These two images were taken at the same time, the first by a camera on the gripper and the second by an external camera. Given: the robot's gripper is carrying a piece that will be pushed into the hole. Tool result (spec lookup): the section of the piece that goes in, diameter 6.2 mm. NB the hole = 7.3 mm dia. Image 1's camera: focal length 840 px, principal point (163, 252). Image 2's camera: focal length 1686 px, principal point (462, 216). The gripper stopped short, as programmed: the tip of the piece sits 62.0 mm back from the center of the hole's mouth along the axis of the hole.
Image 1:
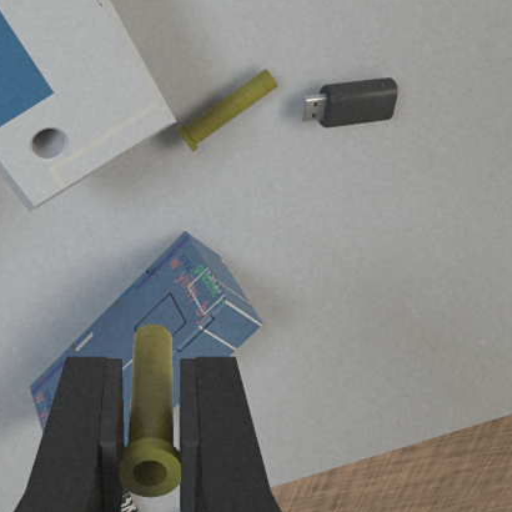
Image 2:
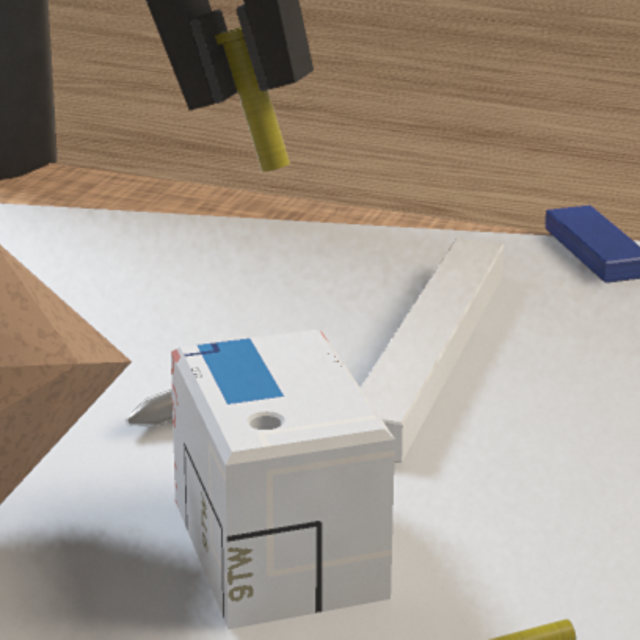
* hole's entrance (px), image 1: (49, 145)
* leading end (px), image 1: (152, 340)
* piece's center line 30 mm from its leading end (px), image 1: (150, 473)
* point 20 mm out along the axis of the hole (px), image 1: (71, 194)
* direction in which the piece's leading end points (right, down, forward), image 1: [0.00, -0.48, 0.88]
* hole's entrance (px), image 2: (265, 420)
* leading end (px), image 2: (275, 167)
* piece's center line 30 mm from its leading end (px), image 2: (234, 29)
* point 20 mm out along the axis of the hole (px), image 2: (265, 340)
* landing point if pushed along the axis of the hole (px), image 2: (276, 426)
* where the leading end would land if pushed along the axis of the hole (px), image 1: (63, 152)

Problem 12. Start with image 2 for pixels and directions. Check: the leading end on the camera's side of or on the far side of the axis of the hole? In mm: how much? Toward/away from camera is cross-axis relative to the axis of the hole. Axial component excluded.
camera's side, 3 mm

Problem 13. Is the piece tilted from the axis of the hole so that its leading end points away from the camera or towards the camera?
towards

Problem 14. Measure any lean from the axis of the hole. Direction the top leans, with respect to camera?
Away from the camera.

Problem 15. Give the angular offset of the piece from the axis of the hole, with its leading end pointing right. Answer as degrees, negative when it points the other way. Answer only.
16

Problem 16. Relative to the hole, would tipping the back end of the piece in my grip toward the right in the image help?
Yes

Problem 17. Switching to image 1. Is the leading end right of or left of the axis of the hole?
right

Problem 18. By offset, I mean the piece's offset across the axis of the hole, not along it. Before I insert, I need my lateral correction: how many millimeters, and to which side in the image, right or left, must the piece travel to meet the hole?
2 mm, left
